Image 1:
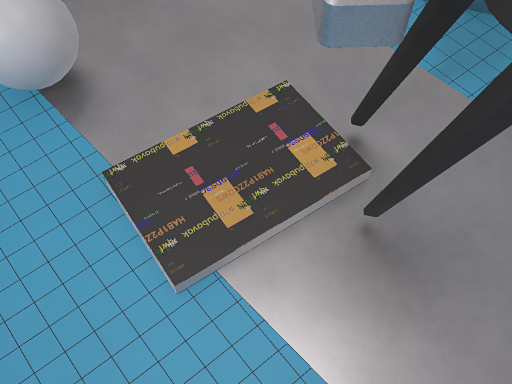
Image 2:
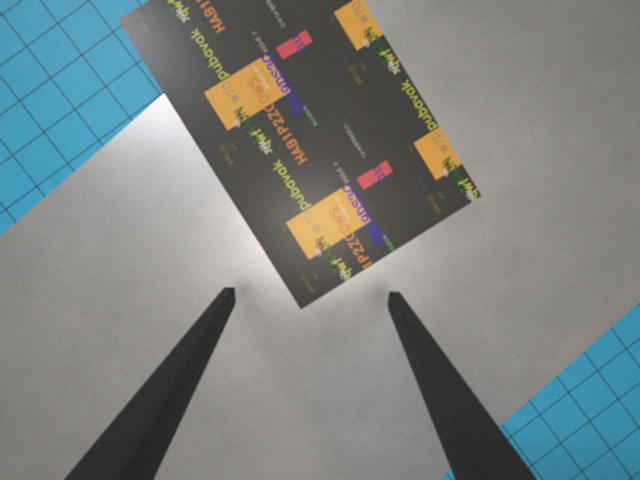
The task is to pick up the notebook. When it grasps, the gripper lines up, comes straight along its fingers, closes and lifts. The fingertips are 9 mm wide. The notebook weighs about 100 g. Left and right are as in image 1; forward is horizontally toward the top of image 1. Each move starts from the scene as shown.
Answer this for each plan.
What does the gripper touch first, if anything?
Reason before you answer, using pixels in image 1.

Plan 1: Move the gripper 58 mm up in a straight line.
Path of the gripper's tip: (362, 166) to (382, 99)
Height above the table: 7 mm to 65 mm
Nothing is in the way.
Answer: Nothing

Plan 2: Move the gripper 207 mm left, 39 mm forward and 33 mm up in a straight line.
Path of the gripper's tip: (362, 166) to (10, 75)
Height above the table: 7 mm to 40 mm
After 21 mm, a finger hits the notebook at (321, 116).
Answer: The notebook
